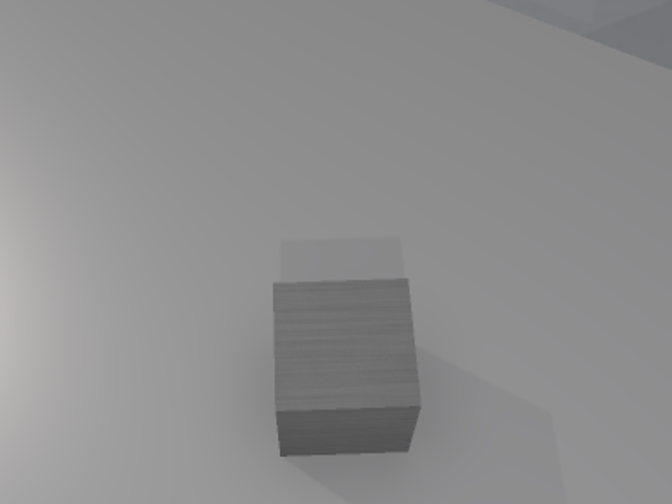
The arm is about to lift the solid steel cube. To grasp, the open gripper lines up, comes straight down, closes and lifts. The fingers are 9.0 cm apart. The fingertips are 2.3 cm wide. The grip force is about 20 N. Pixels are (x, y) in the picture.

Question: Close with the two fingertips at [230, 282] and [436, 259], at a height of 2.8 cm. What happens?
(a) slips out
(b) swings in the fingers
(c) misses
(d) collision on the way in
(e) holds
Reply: c
